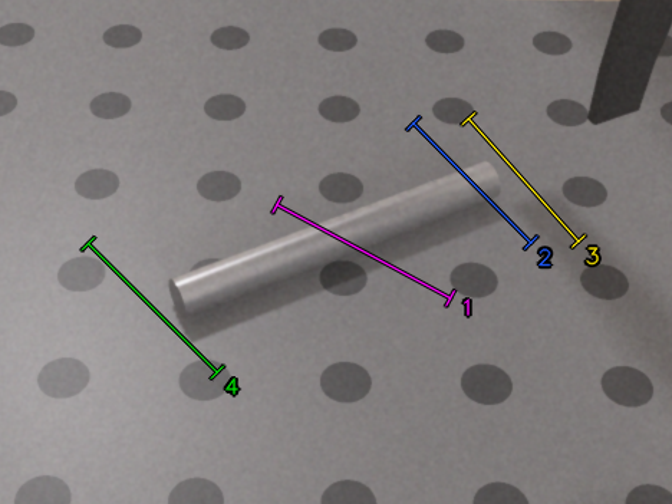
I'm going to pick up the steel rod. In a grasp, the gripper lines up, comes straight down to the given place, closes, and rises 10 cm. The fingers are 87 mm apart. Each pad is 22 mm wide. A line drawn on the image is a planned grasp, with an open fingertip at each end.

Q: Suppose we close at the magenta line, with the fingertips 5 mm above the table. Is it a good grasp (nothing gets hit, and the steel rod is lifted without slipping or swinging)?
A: Yes
